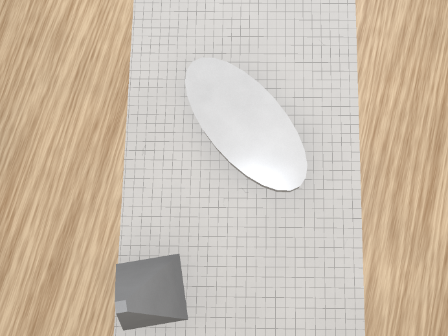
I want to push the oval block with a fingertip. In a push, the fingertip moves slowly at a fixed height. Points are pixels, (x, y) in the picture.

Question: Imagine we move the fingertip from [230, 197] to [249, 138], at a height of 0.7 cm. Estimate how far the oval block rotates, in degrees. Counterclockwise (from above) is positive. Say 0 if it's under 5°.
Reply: 10
